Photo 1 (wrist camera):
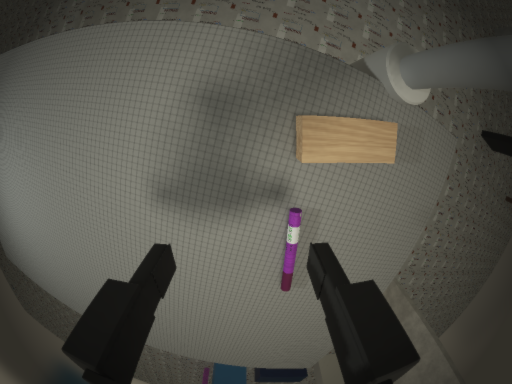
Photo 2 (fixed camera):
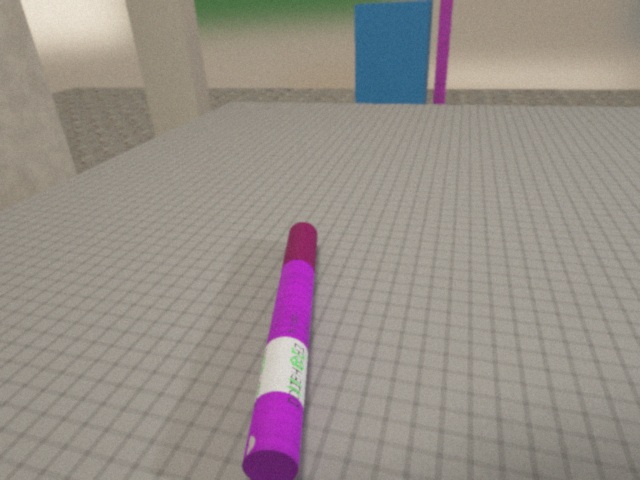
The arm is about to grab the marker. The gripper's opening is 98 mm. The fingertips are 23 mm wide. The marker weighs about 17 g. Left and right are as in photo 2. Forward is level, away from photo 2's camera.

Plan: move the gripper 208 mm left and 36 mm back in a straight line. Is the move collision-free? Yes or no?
Yes
